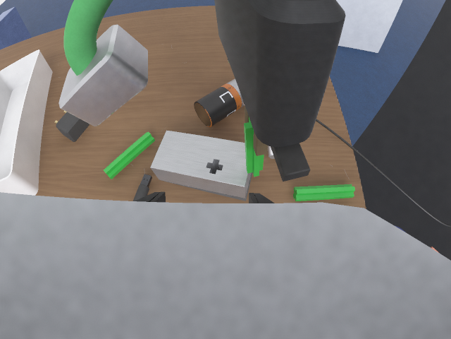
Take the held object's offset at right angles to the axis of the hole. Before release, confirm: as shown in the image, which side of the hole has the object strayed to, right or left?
Right
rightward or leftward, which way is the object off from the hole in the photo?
rightward
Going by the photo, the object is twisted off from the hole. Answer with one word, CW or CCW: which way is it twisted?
CCW
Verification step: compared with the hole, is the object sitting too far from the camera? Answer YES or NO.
NO
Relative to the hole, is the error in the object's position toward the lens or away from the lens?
Toward the lens
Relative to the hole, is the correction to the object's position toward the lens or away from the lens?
Away from the lens
